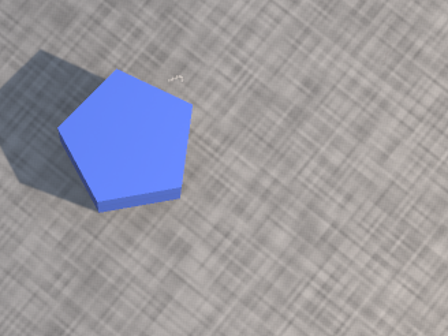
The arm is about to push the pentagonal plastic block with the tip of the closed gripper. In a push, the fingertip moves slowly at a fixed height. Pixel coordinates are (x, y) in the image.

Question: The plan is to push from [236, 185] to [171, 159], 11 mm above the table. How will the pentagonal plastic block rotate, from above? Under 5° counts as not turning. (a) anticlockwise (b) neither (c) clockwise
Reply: b
